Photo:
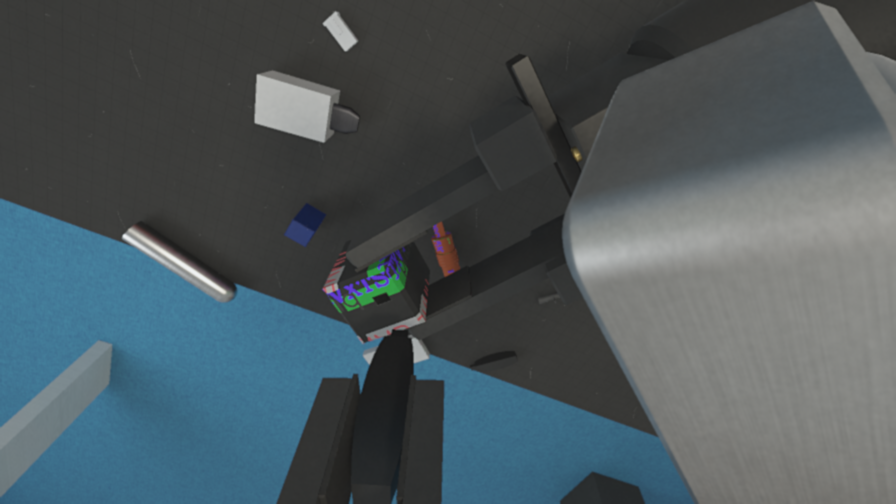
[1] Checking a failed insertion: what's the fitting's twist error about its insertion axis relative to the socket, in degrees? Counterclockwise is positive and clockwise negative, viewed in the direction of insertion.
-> -29°
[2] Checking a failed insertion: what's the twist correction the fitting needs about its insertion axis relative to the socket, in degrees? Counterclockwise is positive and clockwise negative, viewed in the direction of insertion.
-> 29°
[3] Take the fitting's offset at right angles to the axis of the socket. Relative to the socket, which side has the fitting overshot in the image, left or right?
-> Right
